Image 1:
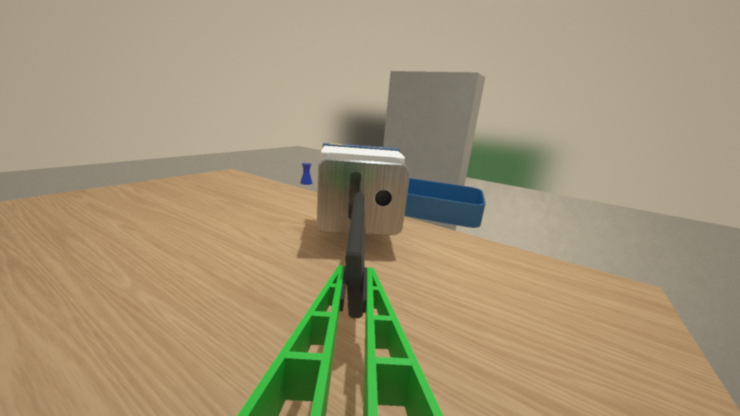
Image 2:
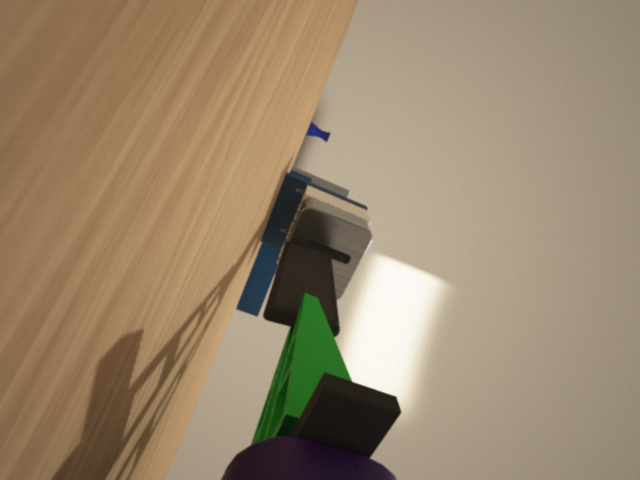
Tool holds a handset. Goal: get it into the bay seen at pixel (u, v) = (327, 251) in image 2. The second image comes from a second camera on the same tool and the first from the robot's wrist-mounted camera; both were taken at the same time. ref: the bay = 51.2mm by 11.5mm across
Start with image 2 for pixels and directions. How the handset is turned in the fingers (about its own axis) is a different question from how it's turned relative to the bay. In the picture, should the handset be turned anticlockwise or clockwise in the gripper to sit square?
clockwise
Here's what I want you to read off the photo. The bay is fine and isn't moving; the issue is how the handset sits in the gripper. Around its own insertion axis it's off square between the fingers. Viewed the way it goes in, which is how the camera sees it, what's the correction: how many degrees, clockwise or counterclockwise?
5.7 degrees clockwise
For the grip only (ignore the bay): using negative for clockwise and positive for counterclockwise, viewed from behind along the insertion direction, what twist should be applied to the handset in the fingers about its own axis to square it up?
-5.7°
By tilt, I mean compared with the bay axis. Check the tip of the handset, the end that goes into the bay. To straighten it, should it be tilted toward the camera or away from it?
Toward the camera
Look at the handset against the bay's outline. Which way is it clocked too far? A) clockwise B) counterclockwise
B
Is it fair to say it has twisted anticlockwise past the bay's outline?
Yes
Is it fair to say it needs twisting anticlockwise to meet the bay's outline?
No
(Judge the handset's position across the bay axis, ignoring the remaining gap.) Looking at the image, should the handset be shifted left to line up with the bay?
No
